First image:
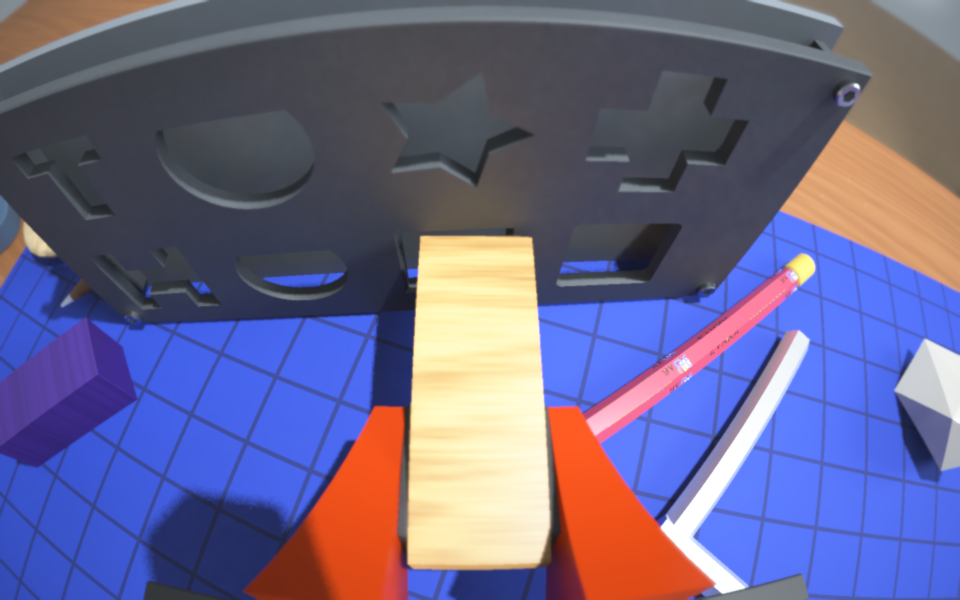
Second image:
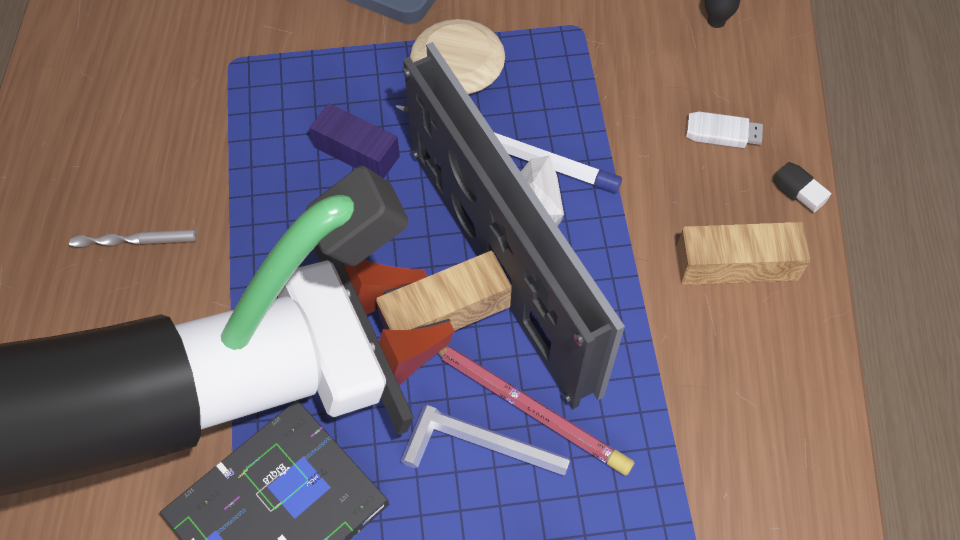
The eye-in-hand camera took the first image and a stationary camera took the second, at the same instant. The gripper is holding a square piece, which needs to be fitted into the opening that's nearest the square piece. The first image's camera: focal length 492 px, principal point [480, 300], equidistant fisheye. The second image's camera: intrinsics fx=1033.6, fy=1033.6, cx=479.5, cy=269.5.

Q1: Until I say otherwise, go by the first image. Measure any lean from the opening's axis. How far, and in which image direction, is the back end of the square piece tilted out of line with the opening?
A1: 3.6° to the left

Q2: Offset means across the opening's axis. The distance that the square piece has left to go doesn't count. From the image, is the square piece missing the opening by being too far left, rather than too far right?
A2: No

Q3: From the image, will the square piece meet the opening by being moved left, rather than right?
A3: Yes
